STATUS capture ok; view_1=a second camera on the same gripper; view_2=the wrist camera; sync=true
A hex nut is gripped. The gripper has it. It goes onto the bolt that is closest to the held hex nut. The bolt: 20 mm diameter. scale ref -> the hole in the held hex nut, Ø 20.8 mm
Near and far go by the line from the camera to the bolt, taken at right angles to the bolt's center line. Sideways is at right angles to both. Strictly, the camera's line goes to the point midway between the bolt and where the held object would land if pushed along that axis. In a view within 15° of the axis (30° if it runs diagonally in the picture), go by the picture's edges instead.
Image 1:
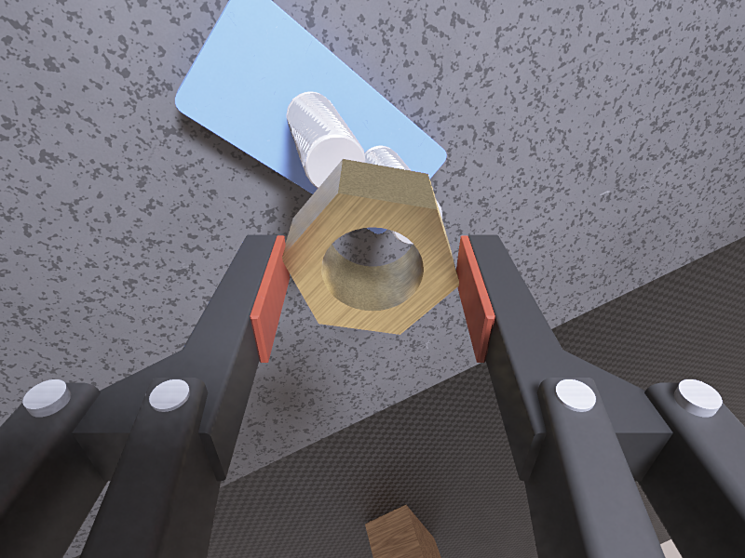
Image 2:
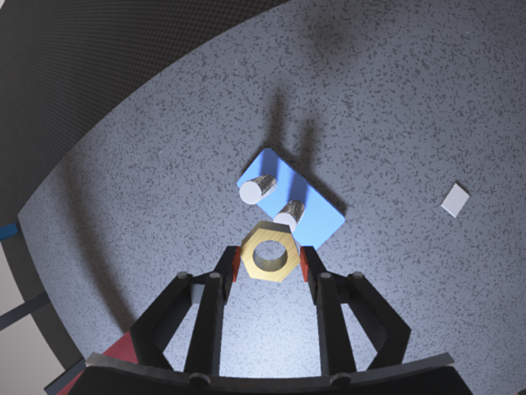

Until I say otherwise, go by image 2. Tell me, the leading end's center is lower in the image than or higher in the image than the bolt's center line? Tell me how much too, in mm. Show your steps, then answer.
Leading end at (270, 245), bolt at (284, 224)
Gap along the axis ≈ 43.8 mm
Pushed straight on, it lands at (284, 225)
Its miss has a component of 1.9 px down in the image
Scale that way ≈ 1.19 px/mm
Offset = 1.9 / 1.19 = 1.6 mm
Answer: lower, 1.6 mm
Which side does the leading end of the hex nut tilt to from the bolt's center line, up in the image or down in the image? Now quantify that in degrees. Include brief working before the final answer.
Leading end at (270, 245)
10 mm back along its center line: (270, 251)
If it were straight, that would be at (265, 251)
The difference has a component of 0.1 px down in the image
At about 1.5 px/mm, that's 0.1 / 1.5 = 0.1 mm
Its tail end leans asin(0.1 / 10) = 1° that way, so its leading end points up in the image
Answer: up, 1 deg
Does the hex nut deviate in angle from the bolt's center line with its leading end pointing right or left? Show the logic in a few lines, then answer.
Leading end at (270, 245)
10 mm back along its center line: (270, 251)
If it were straight, that would be at (265, 251)
The difference has a component of 4.1 px right
At about 1.59 px/mm, that's 4.1 / 1.59 = 2.6 mm
Its tail end leans asin(2.6 / 10) = 15° that way, so its leading end points left
Answer: left
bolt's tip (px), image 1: (336, 165)
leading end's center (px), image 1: (372, 230)
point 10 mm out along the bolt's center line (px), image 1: (342, 178)
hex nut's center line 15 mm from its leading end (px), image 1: (372, 266)
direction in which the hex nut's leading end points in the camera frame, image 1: [0.00, -0.59, 0.81]
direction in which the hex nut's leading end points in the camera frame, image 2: [0.00, -0.22, 0.97]
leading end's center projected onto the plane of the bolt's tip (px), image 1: (336, 160)
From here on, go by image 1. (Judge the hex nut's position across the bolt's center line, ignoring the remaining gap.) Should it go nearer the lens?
No
